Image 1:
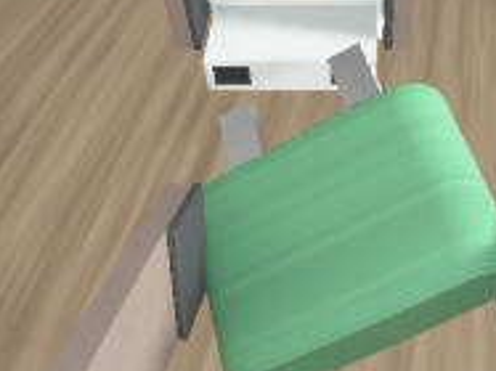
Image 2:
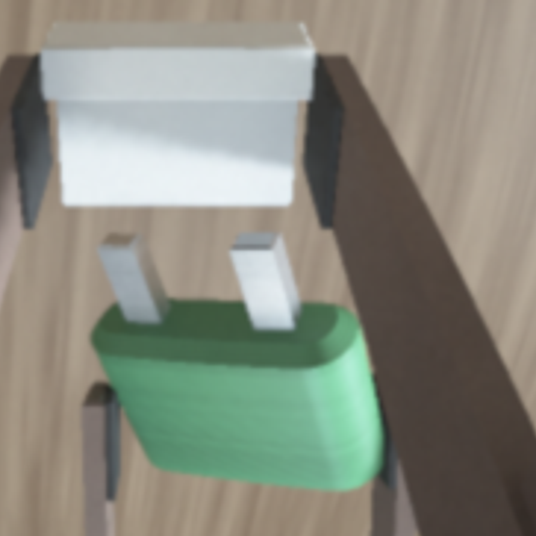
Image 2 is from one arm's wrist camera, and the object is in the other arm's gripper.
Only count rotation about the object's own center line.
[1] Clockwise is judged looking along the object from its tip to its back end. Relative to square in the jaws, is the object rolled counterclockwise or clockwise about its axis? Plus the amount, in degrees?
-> 24° clockwise
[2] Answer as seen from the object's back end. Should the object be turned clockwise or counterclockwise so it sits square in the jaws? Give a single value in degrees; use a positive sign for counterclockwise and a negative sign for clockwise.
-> -24
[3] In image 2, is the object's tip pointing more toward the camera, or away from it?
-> toward
